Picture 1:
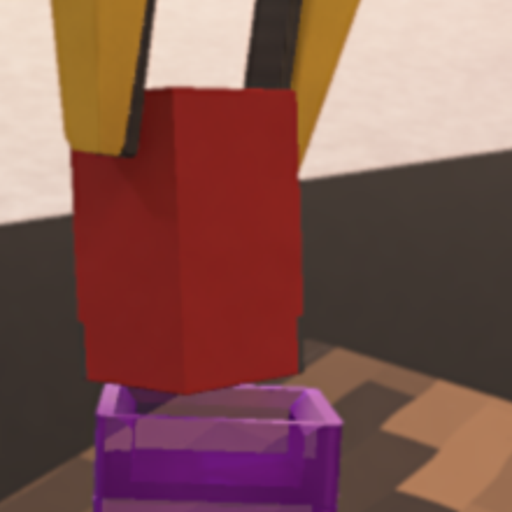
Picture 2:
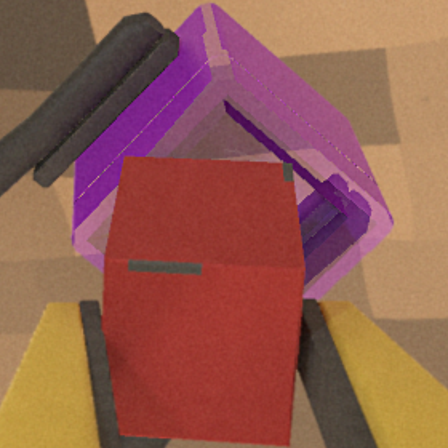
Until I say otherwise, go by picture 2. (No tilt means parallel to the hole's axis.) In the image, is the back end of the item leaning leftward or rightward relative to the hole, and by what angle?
Leftward, 4°
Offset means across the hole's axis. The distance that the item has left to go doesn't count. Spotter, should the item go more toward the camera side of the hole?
No
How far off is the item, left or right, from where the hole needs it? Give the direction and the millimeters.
2.8 mm left
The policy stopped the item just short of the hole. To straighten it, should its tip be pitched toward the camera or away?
Its tip should be pitched toward the camera.
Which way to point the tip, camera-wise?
Toward the camera.
